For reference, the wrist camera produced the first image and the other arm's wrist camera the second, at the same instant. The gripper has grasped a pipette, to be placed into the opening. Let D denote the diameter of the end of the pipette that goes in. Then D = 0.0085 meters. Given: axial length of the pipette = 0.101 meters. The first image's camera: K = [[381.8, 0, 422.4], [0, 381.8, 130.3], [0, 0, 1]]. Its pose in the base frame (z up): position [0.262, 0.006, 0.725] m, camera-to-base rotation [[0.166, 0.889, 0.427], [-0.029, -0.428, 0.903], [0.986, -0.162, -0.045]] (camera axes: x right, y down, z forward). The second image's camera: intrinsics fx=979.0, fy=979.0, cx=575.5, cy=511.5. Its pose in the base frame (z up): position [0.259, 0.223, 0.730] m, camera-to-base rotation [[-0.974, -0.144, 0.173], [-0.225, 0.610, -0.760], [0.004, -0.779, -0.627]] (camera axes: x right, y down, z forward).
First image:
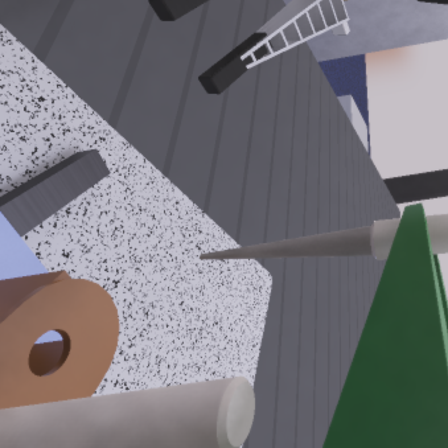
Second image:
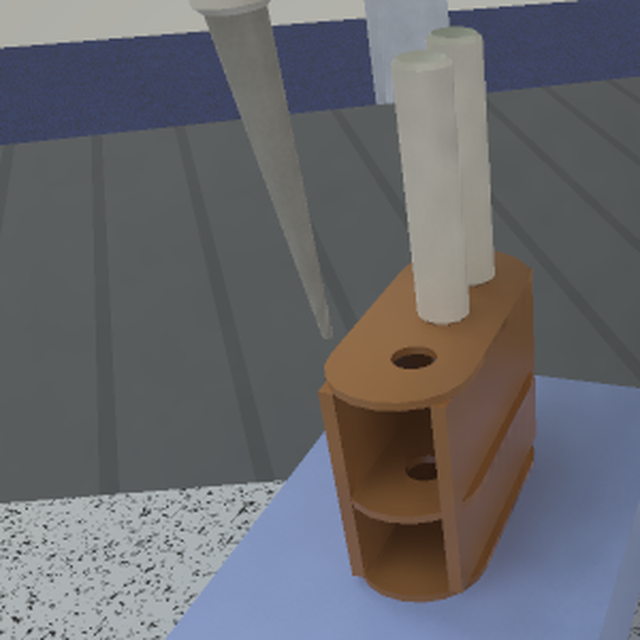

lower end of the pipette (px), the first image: (201,256)
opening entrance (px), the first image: (50,352)
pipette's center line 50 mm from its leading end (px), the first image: (374,240)
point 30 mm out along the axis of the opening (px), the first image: (180,333)
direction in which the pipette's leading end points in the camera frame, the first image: [-1.00, 0.09, -0.02]
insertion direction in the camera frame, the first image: [-0.99, 0.16, 0.05]
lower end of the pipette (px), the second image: (327,336)
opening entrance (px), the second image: (413,357)
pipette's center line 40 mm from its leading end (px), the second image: (256,81)
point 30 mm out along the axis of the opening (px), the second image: (397,210)
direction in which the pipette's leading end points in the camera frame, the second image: [0.09, 0.77, 0.63]
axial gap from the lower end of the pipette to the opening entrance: 19.1 mm
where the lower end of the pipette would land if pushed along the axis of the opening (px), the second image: (344,432)
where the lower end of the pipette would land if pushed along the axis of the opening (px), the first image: (137,266)
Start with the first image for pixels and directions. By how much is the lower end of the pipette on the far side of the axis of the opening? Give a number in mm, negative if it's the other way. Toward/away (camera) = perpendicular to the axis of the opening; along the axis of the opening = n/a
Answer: 22.1
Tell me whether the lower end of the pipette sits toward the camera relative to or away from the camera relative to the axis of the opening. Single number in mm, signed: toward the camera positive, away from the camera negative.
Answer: -22.1
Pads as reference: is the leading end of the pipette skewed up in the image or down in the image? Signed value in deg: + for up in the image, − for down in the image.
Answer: 10
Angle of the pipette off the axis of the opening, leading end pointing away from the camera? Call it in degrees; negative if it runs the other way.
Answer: -5
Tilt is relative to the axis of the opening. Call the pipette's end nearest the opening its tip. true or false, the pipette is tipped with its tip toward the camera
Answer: true
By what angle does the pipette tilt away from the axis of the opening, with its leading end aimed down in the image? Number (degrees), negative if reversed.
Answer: -3
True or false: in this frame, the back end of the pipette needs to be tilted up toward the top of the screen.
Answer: True
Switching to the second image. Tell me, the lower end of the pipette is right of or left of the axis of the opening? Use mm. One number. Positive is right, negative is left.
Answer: -14.6
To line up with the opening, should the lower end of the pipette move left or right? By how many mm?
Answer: right, 14.6 mm
